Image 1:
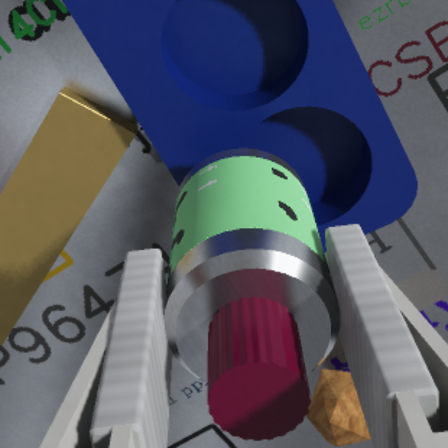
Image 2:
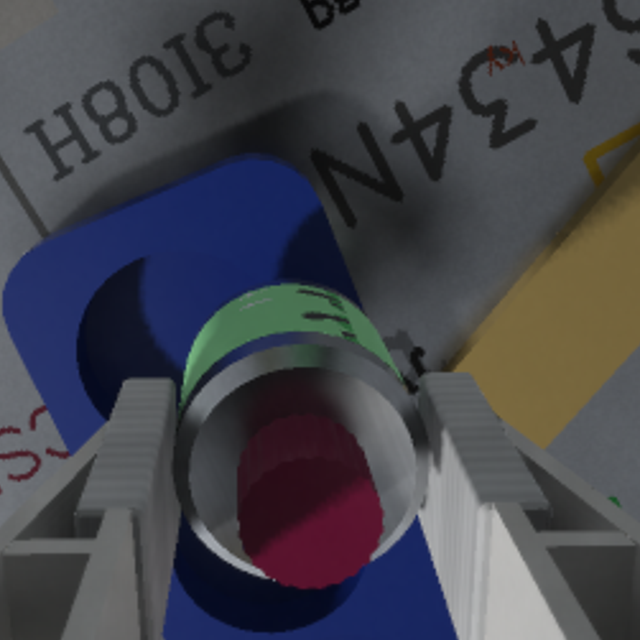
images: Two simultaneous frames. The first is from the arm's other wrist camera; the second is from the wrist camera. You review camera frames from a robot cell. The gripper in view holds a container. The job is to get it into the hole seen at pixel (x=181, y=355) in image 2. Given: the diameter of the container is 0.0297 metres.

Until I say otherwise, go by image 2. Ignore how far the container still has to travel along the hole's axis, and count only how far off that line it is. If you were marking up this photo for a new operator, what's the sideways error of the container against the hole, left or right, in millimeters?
Right, 16 mm

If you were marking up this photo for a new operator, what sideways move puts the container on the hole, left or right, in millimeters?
Left, 16 mm

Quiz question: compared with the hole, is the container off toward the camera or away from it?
Toward it

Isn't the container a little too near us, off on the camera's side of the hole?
Yes

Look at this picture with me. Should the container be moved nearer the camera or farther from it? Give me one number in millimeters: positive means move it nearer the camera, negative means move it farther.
-1 mm
